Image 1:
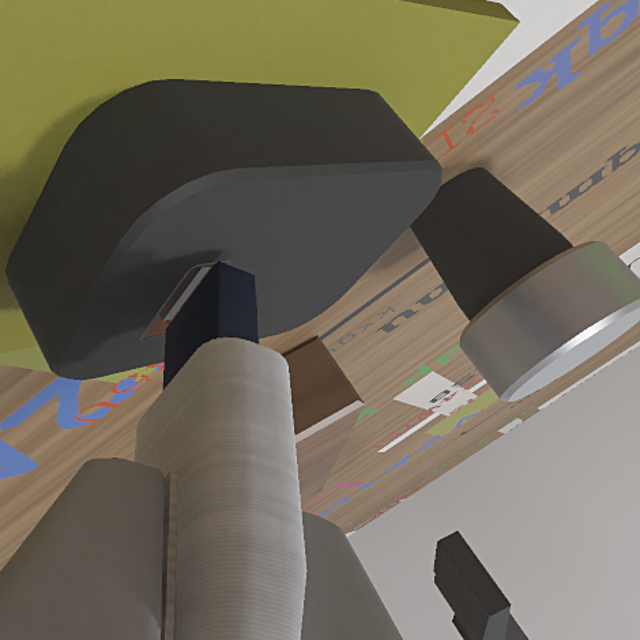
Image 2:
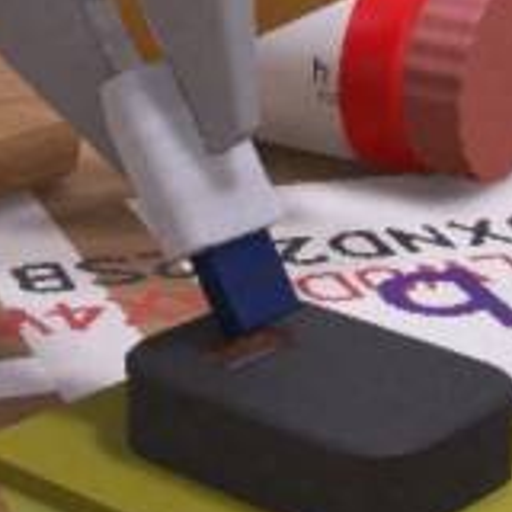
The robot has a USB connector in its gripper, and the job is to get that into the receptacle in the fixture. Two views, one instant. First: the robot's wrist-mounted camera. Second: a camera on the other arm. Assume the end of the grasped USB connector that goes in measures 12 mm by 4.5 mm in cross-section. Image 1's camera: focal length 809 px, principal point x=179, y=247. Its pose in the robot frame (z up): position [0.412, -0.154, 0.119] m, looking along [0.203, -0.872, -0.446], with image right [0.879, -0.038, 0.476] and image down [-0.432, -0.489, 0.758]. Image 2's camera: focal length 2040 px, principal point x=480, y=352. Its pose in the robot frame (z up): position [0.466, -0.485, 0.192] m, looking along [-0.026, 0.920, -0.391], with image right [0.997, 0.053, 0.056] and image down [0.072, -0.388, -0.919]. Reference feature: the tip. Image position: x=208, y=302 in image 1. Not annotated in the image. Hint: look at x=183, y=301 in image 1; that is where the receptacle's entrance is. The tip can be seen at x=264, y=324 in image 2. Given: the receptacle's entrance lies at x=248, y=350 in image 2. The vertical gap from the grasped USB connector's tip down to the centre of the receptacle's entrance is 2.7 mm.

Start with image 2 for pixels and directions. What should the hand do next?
Tilt the USB connector's rear end 25° right and 24° to the near side, pivoting on its tip. Move the USB connector 2 mm left and 3 mm to the near side. Then push it straight in.
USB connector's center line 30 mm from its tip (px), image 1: x=208, y=583
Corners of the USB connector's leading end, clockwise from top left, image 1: x=217, y=258, x=256, y=273, x=201, y=341, x=164, y=328
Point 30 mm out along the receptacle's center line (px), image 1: x=337, y=555
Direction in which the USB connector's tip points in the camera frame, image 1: [0.03, -0.69, 0.73]
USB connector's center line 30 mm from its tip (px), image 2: x=173, y=119
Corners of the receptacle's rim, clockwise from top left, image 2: x=200, y=358, x=265, y=331, x=294, y=342, x=230, y=369
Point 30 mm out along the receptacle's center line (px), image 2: x=250, y=135
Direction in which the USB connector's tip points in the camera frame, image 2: [0.40, 0.91, 0.04]
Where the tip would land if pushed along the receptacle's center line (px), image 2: x=264, y=342
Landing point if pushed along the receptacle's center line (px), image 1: x=196, y=282
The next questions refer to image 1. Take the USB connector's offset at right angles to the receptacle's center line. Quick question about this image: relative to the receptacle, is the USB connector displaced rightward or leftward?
It's displaced rightward.
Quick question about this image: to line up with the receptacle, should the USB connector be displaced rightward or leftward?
It should be displaced leftward.
